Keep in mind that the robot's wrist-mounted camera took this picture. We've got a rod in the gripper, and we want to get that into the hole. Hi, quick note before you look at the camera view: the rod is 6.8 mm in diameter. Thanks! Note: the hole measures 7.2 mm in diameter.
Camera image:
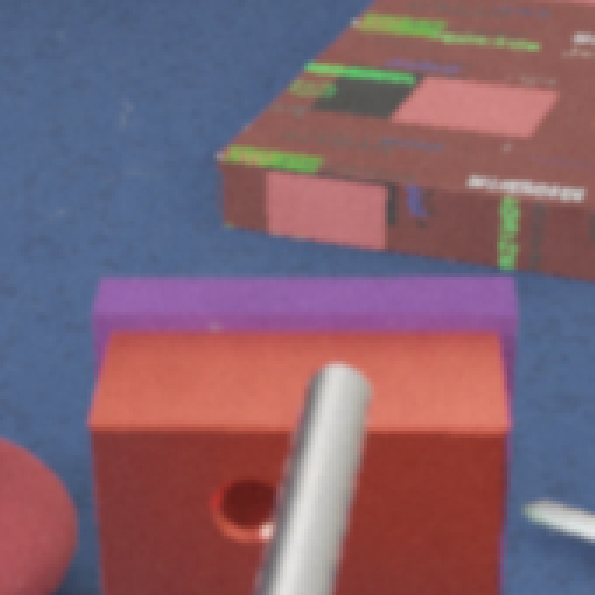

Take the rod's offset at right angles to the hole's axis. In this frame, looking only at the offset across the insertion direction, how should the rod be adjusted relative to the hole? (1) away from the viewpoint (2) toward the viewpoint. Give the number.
1
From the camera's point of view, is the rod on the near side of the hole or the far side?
The near side.
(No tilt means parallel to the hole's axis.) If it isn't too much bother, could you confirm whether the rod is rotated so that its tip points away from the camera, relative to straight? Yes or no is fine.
No
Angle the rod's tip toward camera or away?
away
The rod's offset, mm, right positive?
8.7 mm
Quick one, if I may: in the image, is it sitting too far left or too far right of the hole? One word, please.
right
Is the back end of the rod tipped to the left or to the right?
left
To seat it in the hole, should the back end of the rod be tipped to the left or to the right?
right
